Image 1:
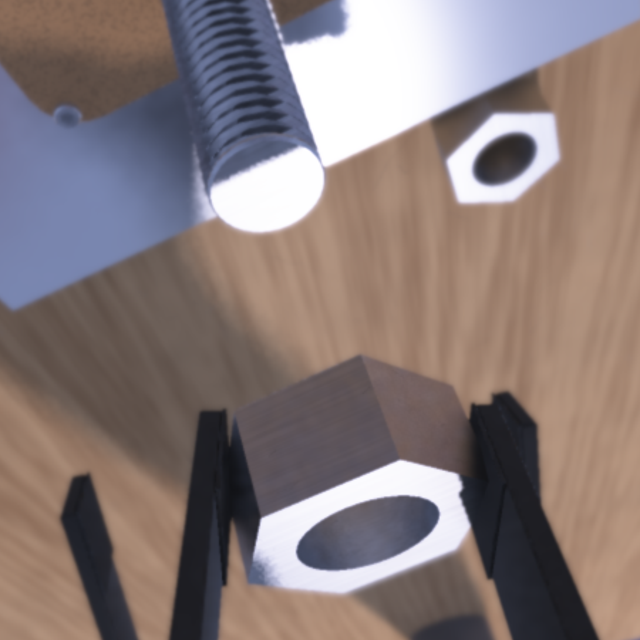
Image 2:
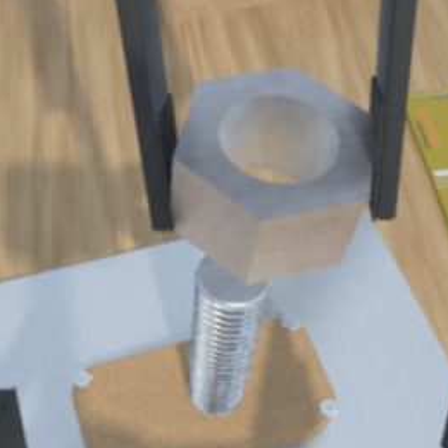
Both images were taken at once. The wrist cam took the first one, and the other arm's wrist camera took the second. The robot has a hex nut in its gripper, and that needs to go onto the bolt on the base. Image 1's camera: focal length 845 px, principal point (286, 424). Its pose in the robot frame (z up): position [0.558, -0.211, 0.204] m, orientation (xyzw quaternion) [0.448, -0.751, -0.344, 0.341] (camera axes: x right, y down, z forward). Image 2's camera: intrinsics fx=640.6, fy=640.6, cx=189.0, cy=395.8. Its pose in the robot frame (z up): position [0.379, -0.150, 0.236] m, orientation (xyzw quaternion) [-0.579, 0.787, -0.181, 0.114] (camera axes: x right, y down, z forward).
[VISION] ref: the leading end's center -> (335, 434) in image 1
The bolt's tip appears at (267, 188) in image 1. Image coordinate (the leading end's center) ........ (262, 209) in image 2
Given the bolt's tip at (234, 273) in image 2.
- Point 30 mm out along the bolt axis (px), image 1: (308, 332)
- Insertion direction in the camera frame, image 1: [-0.20, -0.82, 0.53]
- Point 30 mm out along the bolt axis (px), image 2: (247, 190)
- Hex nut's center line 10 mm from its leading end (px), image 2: (271, 169)
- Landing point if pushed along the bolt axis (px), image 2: (241, 318)
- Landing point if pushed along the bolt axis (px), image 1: (281, 245)
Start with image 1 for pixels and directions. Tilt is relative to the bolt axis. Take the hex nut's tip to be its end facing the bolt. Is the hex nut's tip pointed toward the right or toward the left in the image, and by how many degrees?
Toward the left, 2°
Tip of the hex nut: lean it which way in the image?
Right
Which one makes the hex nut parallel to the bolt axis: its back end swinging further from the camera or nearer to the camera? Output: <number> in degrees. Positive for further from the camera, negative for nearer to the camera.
1
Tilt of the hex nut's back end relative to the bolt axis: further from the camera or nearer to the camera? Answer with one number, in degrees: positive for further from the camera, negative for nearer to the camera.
-1
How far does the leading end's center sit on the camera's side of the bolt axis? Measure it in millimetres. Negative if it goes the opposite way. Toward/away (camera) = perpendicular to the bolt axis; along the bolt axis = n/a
-13
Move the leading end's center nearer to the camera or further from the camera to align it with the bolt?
Nearer
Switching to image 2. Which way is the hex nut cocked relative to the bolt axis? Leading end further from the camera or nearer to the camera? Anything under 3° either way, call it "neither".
neither
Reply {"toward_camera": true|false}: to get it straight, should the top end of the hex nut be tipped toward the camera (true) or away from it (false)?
{"toward_camera": true}
